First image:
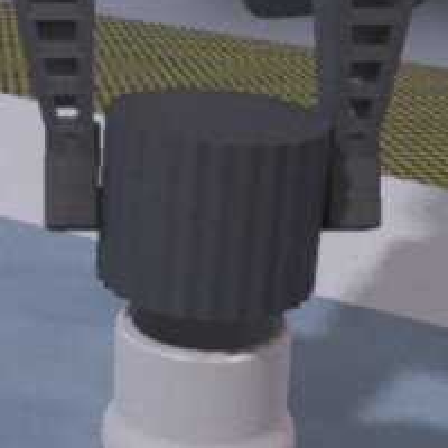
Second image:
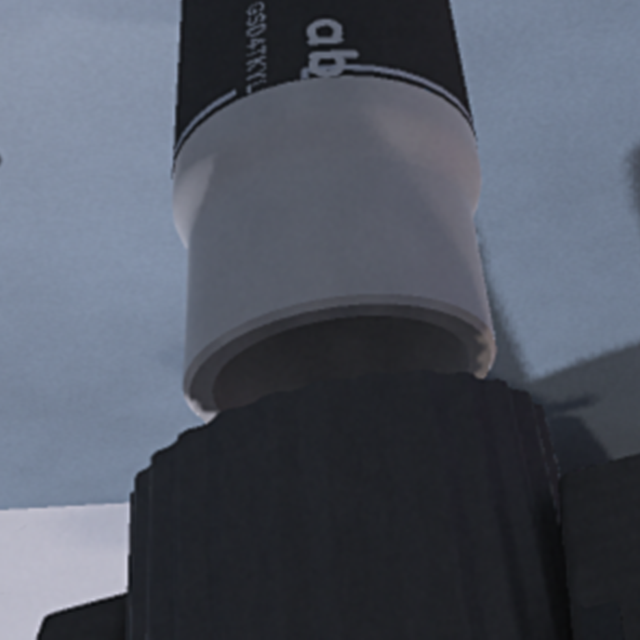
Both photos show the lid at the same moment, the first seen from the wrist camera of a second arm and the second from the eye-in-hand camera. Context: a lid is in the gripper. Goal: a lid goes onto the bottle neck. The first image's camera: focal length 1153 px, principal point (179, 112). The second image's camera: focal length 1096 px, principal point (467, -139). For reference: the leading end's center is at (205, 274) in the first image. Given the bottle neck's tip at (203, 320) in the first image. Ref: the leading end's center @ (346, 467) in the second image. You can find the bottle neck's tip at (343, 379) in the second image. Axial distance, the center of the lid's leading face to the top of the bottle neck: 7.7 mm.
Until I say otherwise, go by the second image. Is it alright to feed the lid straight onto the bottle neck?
Yes. It's lined up and straight, so push it straight on.

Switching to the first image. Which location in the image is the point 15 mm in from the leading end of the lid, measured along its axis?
(212, 186)

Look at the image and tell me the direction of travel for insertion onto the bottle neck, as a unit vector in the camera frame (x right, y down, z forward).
[-0.04, 0.97, 0.23]

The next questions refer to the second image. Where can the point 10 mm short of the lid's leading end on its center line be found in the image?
(359, 601)

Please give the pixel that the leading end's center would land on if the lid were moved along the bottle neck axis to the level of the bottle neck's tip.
(340, 377)

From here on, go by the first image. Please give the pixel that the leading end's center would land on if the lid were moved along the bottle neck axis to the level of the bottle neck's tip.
(202, 319)

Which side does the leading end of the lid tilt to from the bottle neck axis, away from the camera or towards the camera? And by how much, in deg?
1 degree away

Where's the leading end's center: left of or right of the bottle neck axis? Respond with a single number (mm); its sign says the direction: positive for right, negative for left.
-0.2
